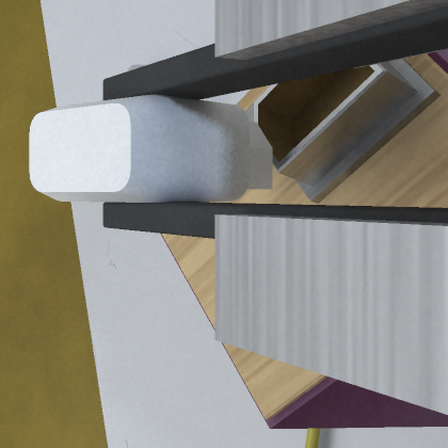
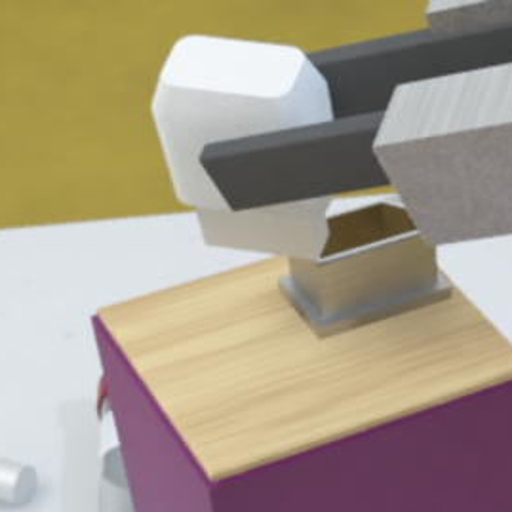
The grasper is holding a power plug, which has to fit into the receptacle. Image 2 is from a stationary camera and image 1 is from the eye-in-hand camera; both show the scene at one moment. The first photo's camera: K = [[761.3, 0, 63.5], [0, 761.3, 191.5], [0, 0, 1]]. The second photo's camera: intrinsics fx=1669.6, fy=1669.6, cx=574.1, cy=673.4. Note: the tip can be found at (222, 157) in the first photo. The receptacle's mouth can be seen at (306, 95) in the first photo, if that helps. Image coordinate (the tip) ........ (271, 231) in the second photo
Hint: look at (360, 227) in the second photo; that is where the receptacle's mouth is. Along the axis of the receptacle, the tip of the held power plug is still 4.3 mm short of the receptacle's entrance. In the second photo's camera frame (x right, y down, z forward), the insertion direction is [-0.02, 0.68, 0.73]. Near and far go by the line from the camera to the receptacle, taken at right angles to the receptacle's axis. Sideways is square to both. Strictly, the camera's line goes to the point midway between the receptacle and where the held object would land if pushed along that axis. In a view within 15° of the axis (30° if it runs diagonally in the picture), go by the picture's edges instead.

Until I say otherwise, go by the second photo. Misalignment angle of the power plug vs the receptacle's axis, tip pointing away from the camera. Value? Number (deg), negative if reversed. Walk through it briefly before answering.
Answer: If it were straight, the power plug would be seen about 58° from end-on
It's seen about 48° from end-on
Its back end leans 58 - 48 = 10° towards the camera, so its tip points away from the camera
Answer: +10

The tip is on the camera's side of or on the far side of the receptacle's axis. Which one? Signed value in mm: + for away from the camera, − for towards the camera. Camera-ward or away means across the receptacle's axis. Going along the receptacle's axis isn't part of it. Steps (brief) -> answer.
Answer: The second photo: tip at (271, 231), receptacle at (360, 227)
The first photo: tip at (222, 157), receptacle at (306, 95)
Let g be the gap along the axis, d the offset away from the second photo's camera, and s the offset to the right in the second photo
s ≈ -16.5 mm
In the second photo it looks 0.1 mm out along the axis: 0.85 g + 0.53 d + 0.02 s = 0.1
In the first photo it looks 16.7 mm across the axis (down is positive): -0.64 d - 0.77 s = 16.7
Solving: g = 4.4 mm, d = -6.2 mm
Answer: -6.2

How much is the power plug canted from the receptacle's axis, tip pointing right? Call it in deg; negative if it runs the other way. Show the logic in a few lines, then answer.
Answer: Tip at (271, 231)
30 mm back along its center line: (240, 98)
If it were straight, that would be at (251, 78)
The difference has a component of 13.1 px left
At about 5.94 px/mm, that's 13.1 / 5.94 = 2.2 mm
Its back end leans asin(2.2 / 30) = 4° that way, so its tip points right
Answer: +4

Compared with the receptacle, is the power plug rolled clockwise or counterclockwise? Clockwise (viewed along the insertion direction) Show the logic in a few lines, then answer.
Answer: Across its tip, its midline runs from (215, 224) to (327, 239)
Matched to the receptacle, that would run from (218, 253) to (323, 209)
So it's rolled about 43° clockwise
Answer: Clockwise
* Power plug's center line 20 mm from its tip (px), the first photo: (149, 153)
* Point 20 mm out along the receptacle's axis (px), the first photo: (240, 60)
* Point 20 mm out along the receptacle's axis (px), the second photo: (352, 131)
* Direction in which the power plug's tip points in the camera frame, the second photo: [0.02, 0.53, 0.85]
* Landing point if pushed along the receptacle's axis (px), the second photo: (273, 251)
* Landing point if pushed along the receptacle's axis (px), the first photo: (235, 162)

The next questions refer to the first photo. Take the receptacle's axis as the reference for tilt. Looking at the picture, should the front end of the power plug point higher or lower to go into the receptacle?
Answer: lower
